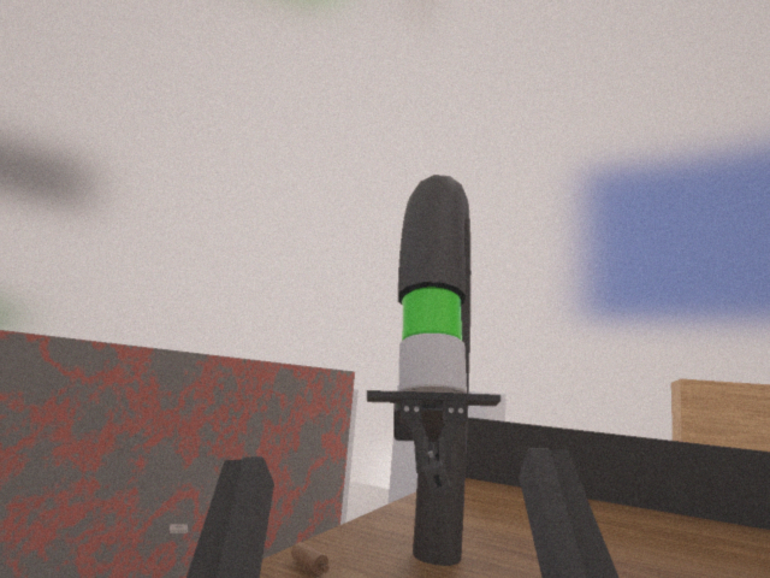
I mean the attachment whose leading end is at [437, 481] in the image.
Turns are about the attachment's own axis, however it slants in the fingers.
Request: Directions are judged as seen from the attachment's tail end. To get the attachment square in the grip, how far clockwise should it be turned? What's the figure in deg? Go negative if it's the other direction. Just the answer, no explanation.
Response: -22
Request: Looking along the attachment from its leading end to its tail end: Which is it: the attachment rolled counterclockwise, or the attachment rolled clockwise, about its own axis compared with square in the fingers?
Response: counterclockwise
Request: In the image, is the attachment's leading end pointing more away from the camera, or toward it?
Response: toward
